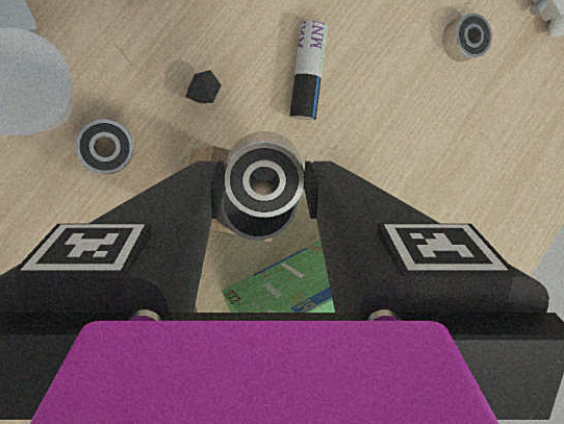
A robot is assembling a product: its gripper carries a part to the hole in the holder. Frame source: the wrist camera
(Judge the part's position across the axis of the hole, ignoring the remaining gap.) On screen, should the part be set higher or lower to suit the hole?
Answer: lower

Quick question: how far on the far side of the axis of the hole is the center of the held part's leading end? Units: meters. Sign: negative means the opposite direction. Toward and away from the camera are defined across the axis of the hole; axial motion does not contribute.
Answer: -0.002

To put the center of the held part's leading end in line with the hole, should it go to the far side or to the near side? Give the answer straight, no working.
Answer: Far side

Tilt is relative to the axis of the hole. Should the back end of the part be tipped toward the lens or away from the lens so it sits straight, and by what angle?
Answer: Away from the lens, 13.8°

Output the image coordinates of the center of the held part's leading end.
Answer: (264, 167)

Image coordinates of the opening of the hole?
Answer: (260, 199)

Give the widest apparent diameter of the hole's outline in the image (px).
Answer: 74 px

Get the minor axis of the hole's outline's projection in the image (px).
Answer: 71 px

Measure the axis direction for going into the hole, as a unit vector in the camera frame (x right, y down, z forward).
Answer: [-0.29, -0.05, 0.95]

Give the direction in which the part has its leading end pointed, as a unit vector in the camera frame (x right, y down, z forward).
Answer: [0.00, -0.37, 0.93]

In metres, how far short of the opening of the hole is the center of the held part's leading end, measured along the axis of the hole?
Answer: 0.006 m

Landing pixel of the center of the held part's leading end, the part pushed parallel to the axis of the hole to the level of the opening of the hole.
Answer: (259, 167)

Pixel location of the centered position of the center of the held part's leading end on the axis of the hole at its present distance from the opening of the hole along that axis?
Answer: (264, 200)
